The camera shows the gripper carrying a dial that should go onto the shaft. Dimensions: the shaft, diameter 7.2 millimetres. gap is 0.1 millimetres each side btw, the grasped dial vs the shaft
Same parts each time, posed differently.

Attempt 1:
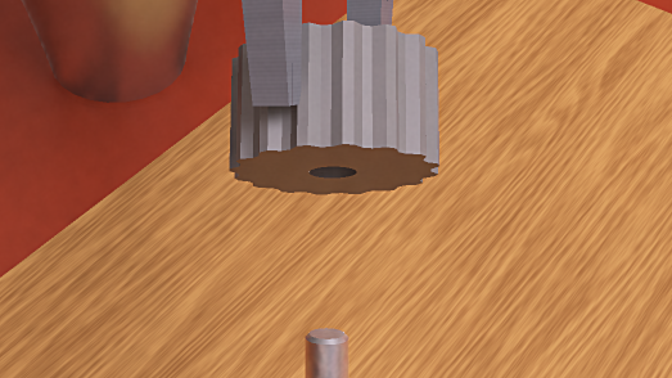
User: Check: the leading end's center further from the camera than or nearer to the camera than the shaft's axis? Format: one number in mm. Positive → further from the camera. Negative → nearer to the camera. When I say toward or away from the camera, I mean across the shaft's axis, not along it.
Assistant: -1.4
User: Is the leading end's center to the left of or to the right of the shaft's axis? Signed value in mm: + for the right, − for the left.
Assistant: 0.9
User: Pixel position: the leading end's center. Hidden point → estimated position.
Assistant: (332, 172)
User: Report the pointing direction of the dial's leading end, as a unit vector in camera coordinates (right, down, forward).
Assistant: [-0.03, 0.99, -0.16]
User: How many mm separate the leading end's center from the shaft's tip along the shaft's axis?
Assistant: 27.0 mm

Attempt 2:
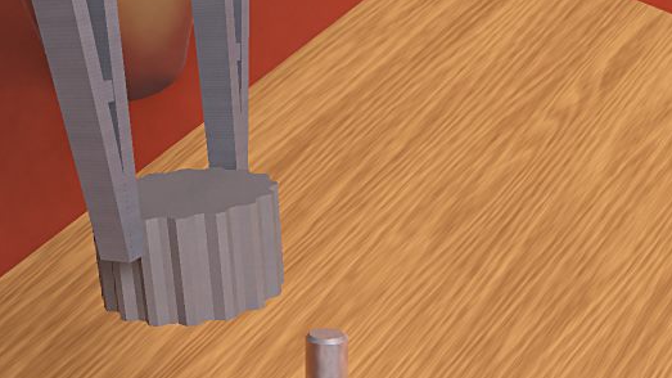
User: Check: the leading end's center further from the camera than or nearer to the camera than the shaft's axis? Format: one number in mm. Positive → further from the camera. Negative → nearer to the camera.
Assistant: 11.0
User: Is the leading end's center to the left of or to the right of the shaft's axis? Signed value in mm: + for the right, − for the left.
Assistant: -22.8
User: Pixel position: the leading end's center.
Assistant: (193, 288)
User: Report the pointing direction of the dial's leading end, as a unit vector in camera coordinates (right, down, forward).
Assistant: [0.09, 0.94, 0.32]
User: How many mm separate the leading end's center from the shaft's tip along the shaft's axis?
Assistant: 5.0 mm

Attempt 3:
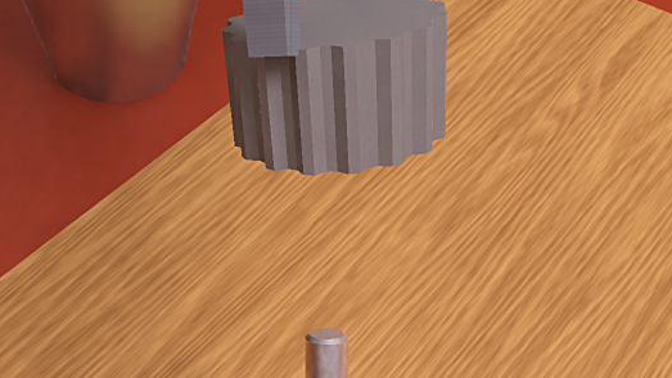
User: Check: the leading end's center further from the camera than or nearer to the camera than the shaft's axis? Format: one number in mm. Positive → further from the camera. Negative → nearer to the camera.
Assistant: -0.8
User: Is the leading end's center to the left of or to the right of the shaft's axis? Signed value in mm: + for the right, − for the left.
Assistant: 1.7
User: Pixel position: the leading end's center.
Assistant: (338, 132)
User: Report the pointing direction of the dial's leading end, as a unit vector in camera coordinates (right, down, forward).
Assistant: [0.12, 0.88, 0.47]
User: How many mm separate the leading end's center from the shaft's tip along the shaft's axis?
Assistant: 33.2 mm

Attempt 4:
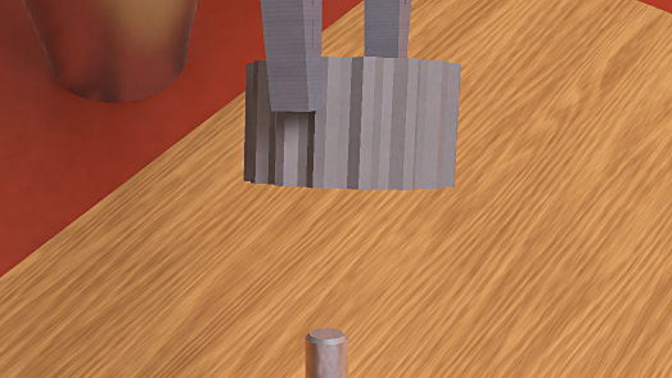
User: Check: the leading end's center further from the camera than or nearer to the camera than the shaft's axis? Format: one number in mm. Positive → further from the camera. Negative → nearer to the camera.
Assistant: -1.4
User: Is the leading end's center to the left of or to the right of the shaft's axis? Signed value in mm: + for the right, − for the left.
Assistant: 3.2
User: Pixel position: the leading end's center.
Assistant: (347, 182)
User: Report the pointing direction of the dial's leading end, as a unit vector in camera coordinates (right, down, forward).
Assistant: [-0.02, 0.99, 0.13]
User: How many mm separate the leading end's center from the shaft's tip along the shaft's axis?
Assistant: 25.4 mm

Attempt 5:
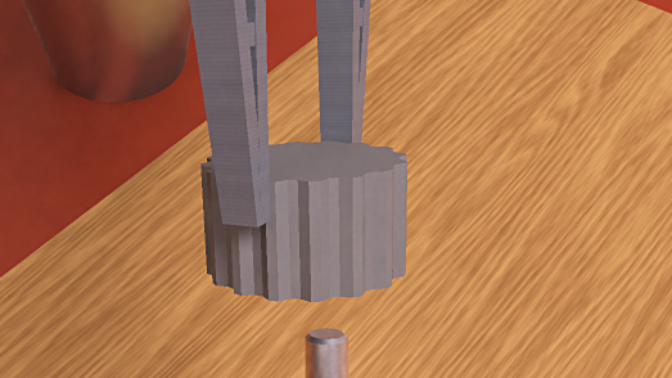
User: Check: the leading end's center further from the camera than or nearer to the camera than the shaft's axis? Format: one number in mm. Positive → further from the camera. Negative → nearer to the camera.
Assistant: 1.3
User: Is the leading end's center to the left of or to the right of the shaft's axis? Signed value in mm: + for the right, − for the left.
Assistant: -3.5
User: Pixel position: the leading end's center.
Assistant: (305, 267)
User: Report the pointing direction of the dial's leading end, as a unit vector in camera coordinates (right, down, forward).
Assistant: [0.06, 0.96, 0.28]
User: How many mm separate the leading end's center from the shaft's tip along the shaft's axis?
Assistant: 10.9 mm

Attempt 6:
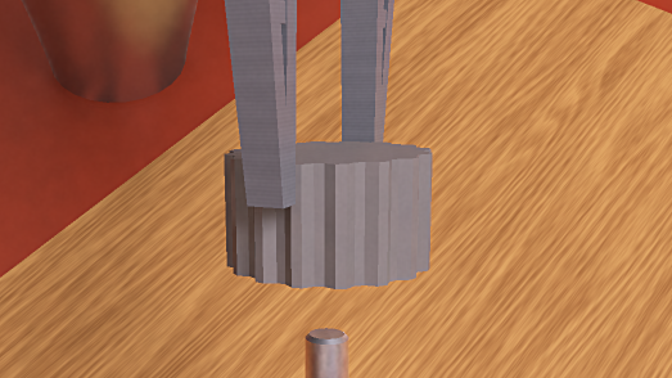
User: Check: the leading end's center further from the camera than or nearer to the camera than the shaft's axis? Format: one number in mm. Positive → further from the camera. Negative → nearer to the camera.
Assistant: 0.0
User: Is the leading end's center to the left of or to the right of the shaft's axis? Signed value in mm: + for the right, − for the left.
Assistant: 0.0
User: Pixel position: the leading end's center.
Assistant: (326, 262)
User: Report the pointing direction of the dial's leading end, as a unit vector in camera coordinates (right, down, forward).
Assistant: [0.03, 0.98, 0.21]
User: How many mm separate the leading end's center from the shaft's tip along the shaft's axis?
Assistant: 12.1 mm

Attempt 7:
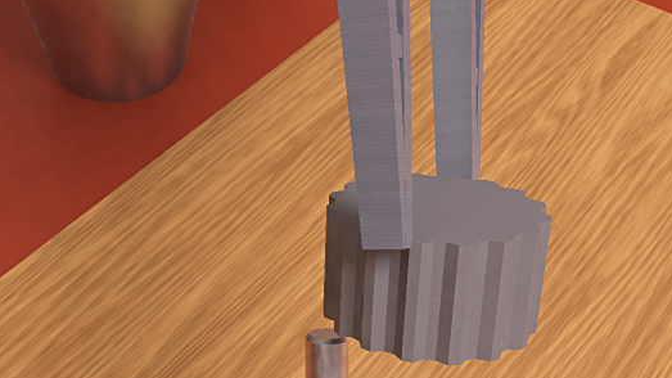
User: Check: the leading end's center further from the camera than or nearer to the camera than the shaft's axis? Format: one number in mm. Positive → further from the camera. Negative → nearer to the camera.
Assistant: -2.7
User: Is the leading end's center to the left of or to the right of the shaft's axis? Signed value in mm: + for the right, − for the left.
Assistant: 15.8
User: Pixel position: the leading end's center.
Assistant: (426, 313)
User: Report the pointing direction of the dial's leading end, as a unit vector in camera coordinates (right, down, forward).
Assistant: [0.02, 0.93, 0.37]
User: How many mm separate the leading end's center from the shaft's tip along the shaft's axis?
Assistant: 4.7 mm

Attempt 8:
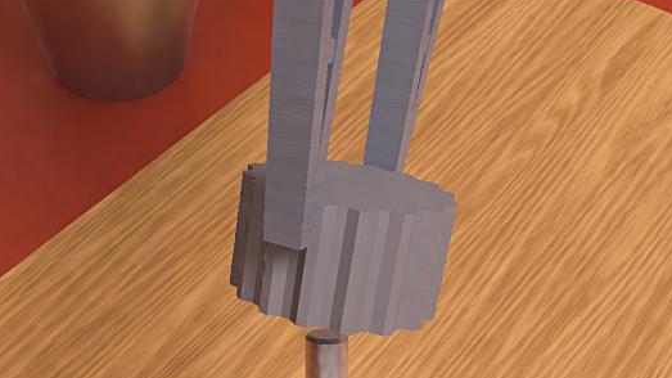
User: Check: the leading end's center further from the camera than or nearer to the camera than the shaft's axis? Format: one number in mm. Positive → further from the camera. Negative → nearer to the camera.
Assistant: -3.9
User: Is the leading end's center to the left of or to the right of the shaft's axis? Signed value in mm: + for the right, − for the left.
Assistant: 0.7
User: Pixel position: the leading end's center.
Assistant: (331, 293)
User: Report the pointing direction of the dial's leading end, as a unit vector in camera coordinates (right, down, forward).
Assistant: [-0.10, 0.95, 0.31]
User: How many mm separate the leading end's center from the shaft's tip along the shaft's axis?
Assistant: 8.0 mm
